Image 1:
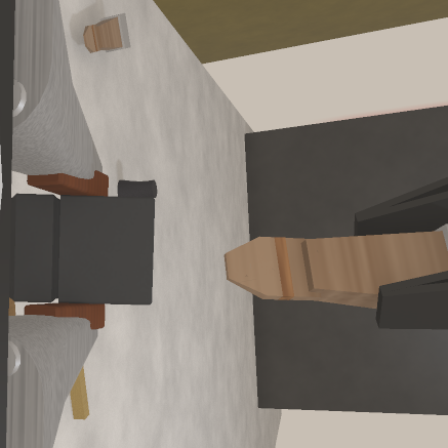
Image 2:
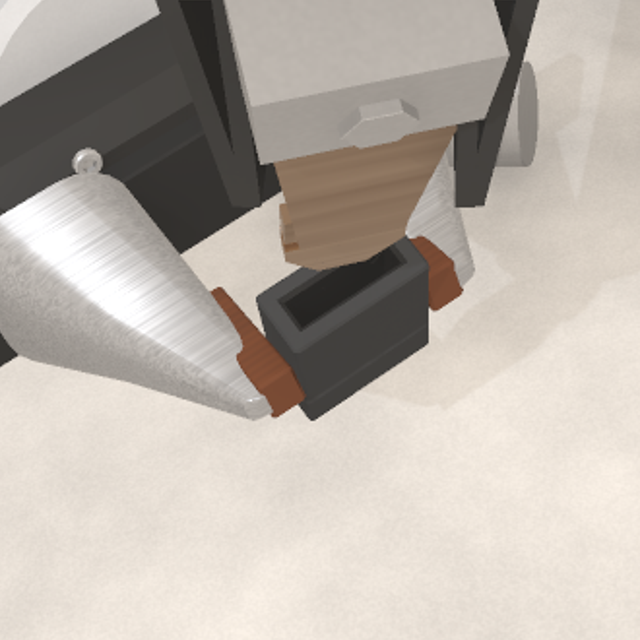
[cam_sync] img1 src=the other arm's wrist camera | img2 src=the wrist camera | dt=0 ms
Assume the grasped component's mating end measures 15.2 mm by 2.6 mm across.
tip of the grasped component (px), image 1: (226,266)
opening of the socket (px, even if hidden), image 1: (150,252)
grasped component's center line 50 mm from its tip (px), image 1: (413,273)
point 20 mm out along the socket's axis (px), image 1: (238,254)
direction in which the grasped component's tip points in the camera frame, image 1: [-0.99, -0.02, -0.17]
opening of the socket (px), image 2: (342,281)
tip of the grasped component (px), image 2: (341,261)
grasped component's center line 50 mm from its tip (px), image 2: (353,101)
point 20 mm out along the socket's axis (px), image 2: (334,218)
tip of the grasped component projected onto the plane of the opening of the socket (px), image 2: (348,317)
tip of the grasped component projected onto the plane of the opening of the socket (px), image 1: (147,264)

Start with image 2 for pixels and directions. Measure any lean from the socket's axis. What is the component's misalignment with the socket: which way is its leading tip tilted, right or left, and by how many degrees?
Left, 4 degrees

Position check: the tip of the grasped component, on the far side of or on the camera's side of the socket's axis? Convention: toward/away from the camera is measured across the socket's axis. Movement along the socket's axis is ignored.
camera's side

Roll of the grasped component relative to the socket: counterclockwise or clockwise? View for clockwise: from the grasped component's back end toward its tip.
clockwise

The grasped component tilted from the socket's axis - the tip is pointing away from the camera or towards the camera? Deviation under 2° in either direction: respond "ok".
away

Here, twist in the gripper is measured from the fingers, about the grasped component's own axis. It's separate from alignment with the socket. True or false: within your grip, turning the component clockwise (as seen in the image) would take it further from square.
False

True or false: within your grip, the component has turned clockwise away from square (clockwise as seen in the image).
False

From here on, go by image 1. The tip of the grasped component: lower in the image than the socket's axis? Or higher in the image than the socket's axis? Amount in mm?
lower, 2.7 mm

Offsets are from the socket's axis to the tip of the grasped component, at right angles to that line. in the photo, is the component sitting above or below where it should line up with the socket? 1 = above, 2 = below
2
